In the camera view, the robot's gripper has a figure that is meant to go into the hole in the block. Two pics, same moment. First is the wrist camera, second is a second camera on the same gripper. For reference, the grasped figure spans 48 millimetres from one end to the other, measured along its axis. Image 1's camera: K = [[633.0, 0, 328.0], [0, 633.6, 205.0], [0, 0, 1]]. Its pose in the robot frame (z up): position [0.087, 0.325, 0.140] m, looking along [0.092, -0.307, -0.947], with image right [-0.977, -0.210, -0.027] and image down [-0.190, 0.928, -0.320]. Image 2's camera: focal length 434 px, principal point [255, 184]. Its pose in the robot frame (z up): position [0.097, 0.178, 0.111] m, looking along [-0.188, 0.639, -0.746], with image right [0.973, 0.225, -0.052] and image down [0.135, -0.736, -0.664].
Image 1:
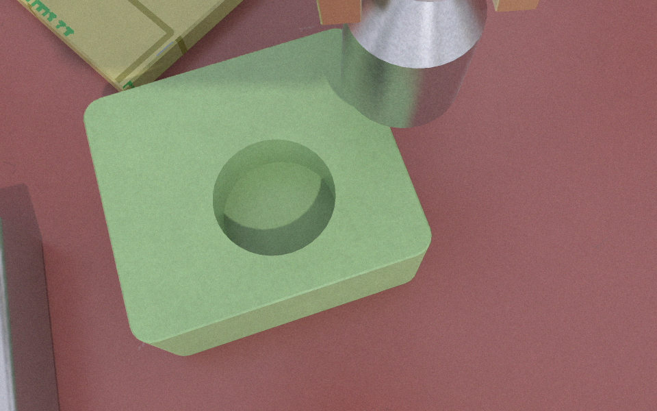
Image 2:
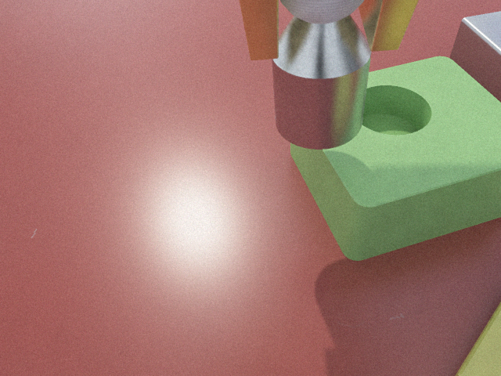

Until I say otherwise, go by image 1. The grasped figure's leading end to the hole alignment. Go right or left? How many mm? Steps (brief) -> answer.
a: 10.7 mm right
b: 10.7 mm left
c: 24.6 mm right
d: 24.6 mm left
Bottom at [400, 74], hole at [274, 195]
Gap along the axis ≈ 12.0 mm
Pushed straight in, it lands at [395, 105]
Its miss has a component of 124.9 px right
Scale that way ≈ 5.08 px/mm
Offset = 124.9 / 5.08 = 24.6 mm
Answer: d
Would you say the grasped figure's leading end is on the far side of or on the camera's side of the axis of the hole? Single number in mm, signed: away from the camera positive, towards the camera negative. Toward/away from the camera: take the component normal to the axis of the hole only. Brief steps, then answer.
Image 1: bottom at [400, 74], hole at [274, 195]
Image 2: bottom at [318, 121], hole at [390, 108]
Let g be the gap along the axis, d the offset away from image 1's camera, and s the offset to the right in image 1
s ≈ 24.6 mm
In image 1 it looks 13.9 mm out along the axis: 0.35 g + 0.9 d - 0.27 s = 13.9
In image 2 it looks -6.0 mm out along the axis: 0.79 g - 0.57 d - 0.21 s = -6.0
Solving: g = 12.0 mm, d = 18.1 mm
Answer: 18.1
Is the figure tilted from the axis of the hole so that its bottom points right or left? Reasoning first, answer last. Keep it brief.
Bottom at [400, 74]
10 mm back along its center line: [406, 44]
If it were straight, that would be at [405, 44]
The difference has a component of 1.8 px right
At about 5.96 px/mm, that's 1.8 / 5.96 = 0.3 mm
Its top leans asin(0.3 / 10) = 2° that way, so its bottom points left
Answer: left
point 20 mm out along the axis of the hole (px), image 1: [260, 154]
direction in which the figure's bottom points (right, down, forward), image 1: [0.00, 0.32, 0.95]
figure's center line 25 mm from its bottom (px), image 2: [321, 30]
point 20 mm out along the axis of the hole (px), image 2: [404, 49]
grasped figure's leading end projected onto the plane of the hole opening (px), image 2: [315, 154]
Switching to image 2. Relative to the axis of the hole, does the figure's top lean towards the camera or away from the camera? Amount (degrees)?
towards, 1 deg
